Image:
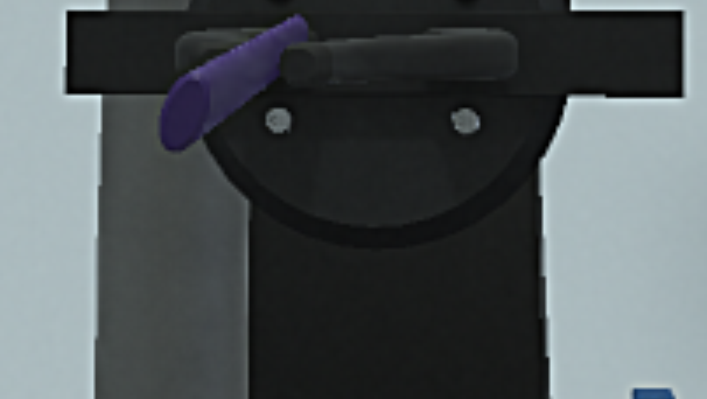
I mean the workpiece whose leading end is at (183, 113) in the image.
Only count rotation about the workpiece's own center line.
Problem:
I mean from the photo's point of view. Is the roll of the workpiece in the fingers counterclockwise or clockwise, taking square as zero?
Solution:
Clockwise
